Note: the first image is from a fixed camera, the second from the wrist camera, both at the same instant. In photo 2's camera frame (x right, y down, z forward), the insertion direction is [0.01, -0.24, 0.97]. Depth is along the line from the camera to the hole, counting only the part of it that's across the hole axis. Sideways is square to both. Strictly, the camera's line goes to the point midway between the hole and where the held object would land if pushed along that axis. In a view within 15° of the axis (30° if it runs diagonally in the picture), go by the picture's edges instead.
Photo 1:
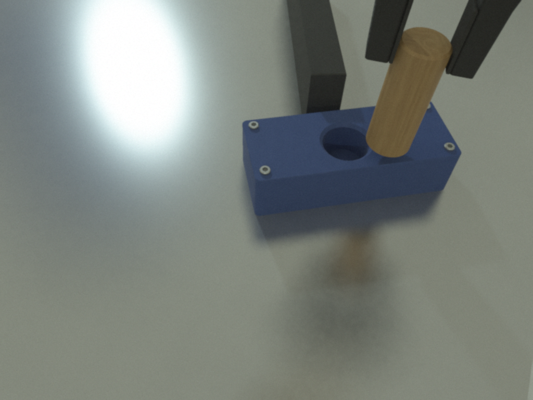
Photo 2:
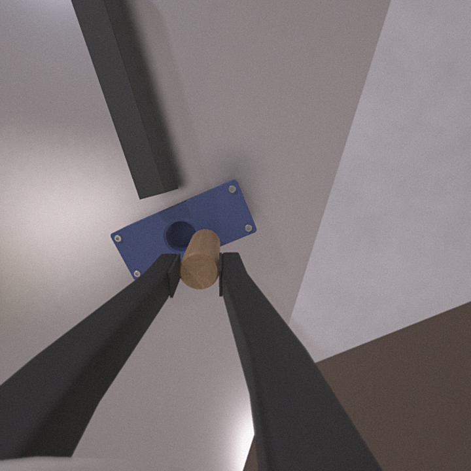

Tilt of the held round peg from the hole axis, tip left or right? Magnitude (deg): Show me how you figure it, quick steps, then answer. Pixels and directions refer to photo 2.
Tip at (205, 243)
50 mm back along its center line: (200, 266)
If it were straight, that would be at (195, 266)
The difference has a component of 3.6 px right
At about 1.78 px/mm, that's 3.6 / 1.78 = 2.0 mm
Its rear end leans asin(2.0 / 50) = 2° that way, so its tip points left
Final answer: Left, 2°

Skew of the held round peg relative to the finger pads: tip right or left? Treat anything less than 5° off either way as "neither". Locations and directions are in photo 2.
neither

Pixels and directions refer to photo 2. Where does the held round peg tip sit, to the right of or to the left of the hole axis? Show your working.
Tip at (205, 243), hole at (181, 237)
Gap along the axis ≈ 6.7 mm
Pushed straight in, it lands at (206, 240)
Its miss has a component of 23.7 px right
Scale that way ≈ 1.31 px/mm
Offset = 23.7 / 1.31 = 18.1 mm
Final answer: Right
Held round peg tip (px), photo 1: (387, 142)
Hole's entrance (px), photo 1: (346, 141)
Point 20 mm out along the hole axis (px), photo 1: (352, 111)
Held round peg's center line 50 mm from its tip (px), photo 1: (420, 57)
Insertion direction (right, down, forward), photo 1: [-0.03, 0.61, 0.79]
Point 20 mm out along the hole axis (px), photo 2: (175, 244)
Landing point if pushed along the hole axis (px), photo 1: (384, 151)
